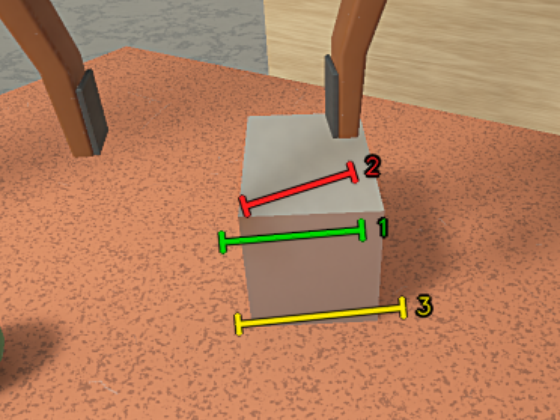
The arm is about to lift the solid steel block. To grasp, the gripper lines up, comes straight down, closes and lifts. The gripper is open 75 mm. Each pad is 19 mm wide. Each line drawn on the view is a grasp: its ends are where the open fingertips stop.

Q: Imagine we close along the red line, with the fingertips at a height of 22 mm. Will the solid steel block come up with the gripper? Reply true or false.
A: false
